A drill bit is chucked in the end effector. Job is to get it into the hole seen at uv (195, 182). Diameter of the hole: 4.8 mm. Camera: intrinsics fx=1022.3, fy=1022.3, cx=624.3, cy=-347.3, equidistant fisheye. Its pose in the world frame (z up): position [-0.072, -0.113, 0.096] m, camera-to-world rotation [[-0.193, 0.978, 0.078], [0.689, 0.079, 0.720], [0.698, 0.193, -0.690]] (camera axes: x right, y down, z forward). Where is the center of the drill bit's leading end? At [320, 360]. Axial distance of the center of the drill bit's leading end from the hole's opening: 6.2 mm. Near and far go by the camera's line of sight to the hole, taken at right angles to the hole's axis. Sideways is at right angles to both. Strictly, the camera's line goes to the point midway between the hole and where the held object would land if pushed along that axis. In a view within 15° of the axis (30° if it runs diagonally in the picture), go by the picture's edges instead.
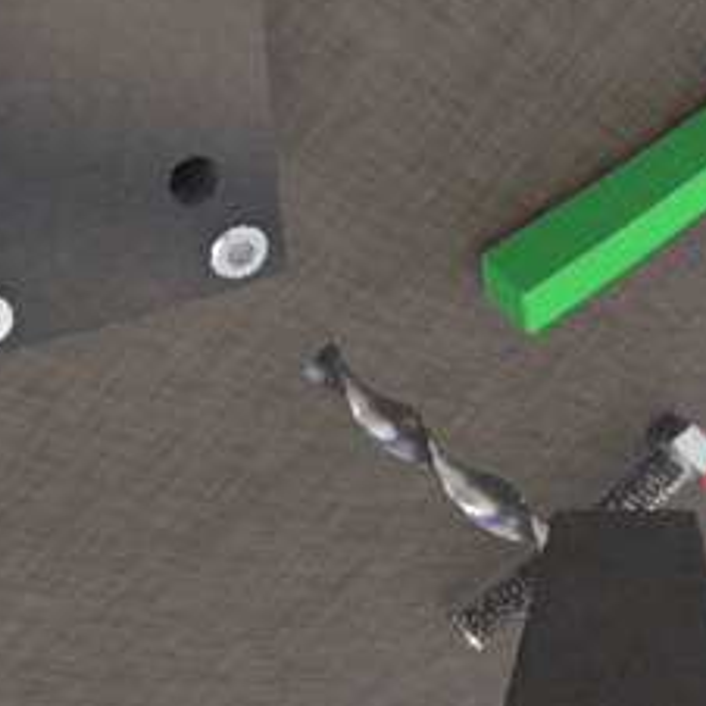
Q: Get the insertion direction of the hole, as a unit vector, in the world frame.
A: [0.13, 0.01, -0.99]
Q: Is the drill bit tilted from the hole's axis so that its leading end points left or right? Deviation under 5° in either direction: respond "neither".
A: neither
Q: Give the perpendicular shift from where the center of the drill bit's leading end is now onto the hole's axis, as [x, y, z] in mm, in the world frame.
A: [-18.5, -8.7, -2.6]
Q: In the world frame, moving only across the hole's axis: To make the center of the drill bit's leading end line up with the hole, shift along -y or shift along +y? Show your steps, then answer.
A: Move right ≈ 2.4 mm, along [-0.52, 0.85, -0.06]
Move to the far side ≈ -20.5 mm, along [0.84, 0.52, 0.12]
y: 2.4 × 0.85 + -20.5 × 0.52 = -8.6 mm
=> -y
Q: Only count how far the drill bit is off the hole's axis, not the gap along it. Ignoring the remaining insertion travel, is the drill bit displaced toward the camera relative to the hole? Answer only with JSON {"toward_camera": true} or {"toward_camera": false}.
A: {"toward_camera": false}
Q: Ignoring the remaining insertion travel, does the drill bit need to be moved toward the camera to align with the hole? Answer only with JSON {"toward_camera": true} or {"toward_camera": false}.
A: {"toward_camera": true}
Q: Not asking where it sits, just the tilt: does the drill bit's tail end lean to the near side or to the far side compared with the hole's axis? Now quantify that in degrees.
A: far side, 9°
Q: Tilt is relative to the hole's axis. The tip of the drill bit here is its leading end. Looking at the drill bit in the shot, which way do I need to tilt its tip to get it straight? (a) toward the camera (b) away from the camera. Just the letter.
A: b
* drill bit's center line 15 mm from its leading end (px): [433, 456]
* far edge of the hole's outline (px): [209, 199]
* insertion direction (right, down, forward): [-0.71, -0.06, 0.70]
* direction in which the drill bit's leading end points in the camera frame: [-0.78, -0.17, 0.60]
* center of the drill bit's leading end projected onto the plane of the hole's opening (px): [287, 325]
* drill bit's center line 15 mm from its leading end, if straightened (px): [415, 454]
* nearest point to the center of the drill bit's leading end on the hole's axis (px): [225, 217]
